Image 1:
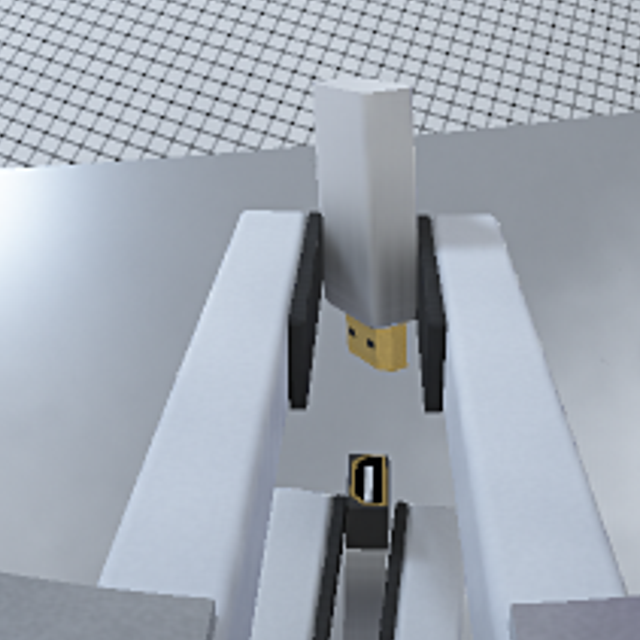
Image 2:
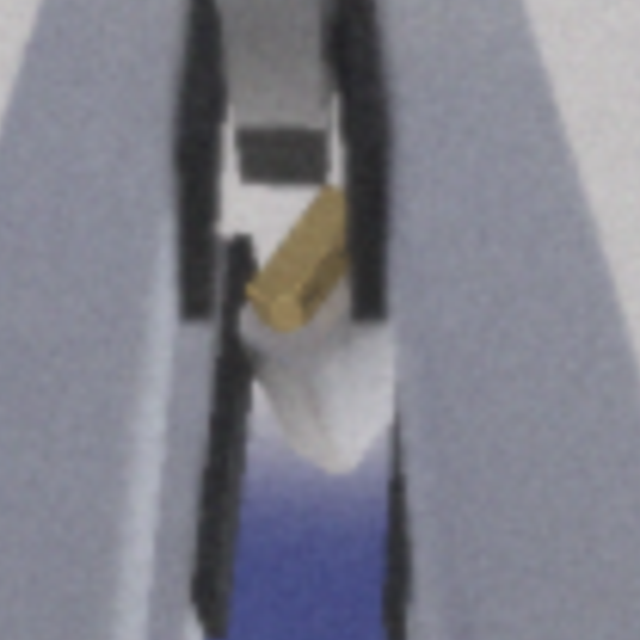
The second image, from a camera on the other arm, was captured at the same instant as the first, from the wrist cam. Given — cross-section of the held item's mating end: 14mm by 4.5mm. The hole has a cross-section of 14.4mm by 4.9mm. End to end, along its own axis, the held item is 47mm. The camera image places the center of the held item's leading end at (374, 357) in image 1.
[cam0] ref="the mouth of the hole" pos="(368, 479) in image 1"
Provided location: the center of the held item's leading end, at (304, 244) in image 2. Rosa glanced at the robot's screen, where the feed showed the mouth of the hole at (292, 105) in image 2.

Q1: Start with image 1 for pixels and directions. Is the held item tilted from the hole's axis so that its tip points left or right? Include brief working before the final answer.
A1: Tip at (374, 357)
30 mm back along its center line: (365, 188)
If it were straight, that would be at (381, 192)
The difference has a component of 15.8 px left
At about 6.21 px/mm, that's 15.8 / 6.21 = 2.5 mm
Its tail end leans asin(2.5 / 30) = 5° that way, so its tip points right
=> Right
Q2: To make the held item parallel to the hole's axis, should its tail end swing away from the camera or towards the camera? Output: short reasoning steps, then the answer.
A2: If it were straight, the held item would be seen about 61° from end-on
It's seen about 66° from end-on
Its tail end leans 66 - 61 = 5° away from the camera, so its tip points towards the camera
=> Towards
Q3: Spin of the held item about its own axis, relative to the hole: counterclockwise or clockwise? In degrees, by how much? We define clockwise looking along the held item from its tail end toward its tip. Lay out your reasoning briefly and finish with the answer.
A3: Across its tip, its midline runs from (362, 361) to (385, 354)
Matched to the hole, that would run from (360, 358) to (387, 357)
So it's rolled about 31° counterclockwise
=> 31° counterclockwise
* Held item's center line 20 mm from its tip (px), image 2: (328, 319)
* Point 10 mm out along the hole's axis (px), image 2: (297, 163)
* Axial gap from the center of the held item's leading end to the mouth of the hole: 25.9 mm
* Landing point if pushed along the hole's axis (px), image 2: (292, 105)
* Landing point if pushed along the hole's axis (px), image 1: (368, 479)
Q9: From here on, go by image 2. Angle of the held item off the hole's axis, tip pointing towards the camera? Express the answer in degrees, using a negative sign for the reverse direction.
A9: +4
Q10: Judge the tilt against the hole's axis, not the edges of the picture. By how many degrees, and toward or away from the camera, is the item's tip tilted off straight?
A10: 4 degrees, toward the camera.
